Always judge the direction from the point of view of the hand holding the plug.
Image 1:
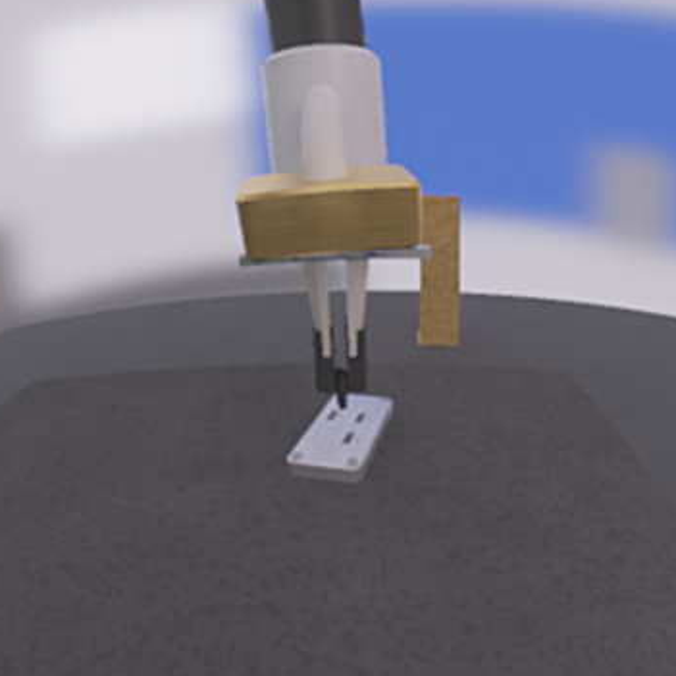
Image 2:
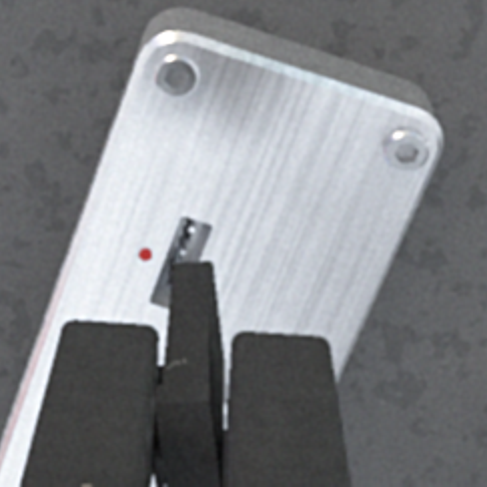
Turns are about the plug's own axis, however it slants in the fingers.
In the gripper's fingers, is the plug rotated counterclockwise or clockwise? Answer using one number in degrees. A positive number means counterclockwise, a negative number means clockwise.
+9
